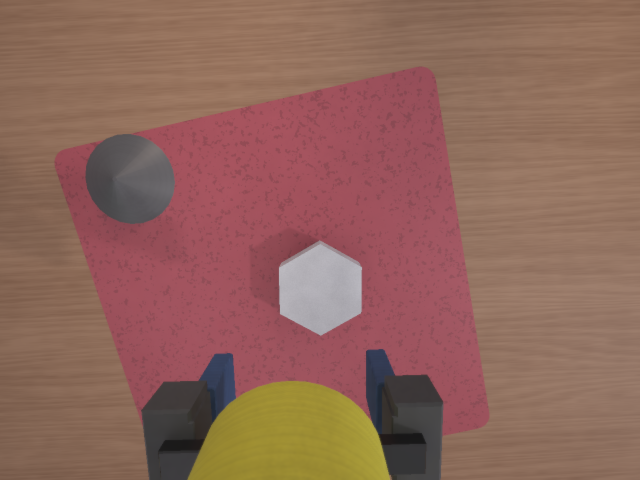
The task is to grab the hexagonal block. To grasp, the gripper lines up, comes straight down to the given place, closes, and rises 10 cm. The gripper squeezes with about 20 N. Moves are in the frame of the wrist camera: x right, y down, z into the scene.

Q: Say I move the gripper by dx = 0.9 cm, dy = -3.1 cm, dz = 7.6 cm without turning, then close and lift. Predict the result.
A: It's held firmly, and lifts cleanly.

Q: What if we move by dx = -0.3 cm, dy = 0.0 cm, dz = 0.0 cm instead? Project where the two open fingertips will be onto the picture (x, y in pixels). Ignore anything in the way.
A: (229, 378) and (360, 374)

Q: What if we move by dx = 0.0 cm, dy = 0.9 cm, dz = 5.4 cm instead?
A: (255, 357) and (354, 355)
